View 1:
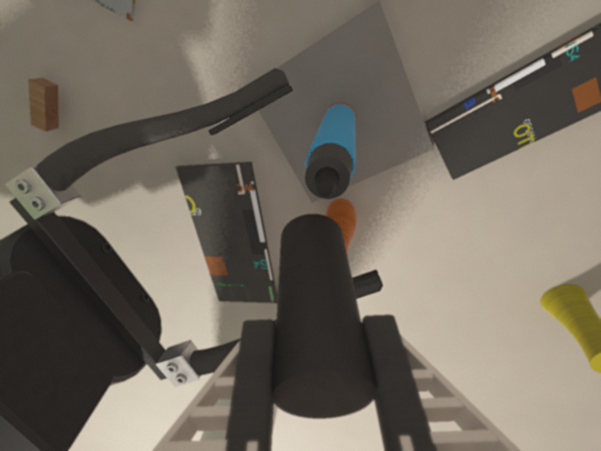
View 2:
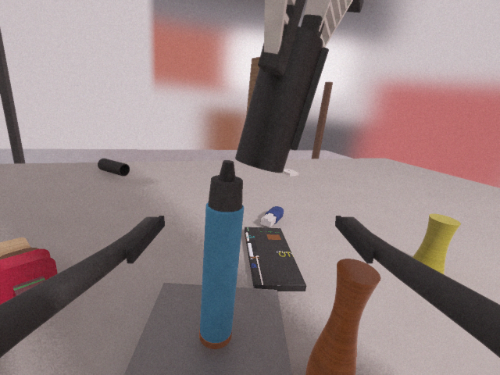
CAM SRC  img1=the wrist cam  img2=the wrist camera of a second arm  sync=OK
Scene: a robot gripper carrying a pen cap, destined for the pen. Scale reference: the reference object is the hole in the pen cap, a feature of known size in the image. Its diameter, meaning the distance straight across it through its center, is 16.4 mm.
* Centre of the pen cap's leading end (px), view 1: [311, 238]
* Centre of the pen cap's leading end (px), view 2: [258, 165]
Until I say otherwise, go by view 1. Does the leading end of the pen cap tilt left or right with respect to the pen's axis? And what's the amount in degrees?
Left, 11 deg
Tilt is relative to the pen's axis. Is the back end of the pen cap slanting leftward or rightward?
It slants rightward.
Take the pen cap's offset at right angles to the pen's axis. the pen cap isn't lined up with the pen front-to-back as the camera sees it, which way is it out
back, away from the camera
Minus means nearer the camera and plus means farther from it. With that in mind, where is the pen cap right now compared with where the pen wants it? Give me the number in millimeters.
+16.1 mm
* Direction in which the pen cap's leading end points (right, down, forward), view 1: [-0.02, -0.60, 0.80]
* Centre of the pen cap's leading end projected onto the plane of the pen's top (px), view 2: [258, 170]
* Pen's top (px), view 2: [228, 161]
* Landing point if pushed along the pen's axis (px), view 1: [312, 235]
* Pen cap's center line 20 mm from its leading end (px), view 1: [315, 288]
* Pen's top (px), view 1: [324, 189]
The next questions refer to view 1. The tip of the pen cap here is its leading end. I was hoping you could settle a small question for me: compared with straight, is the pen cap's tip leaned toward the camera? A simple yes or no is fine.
Yes
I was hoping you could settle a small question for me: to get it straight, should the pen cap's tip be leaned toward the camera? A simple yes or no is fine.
No
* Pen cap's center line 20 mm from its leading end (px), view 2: [273, 113]
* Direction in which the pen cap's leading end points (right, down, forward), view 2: [-0.27, 0.94, 0.21]
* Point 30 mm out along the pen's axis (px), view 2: [234, 86]
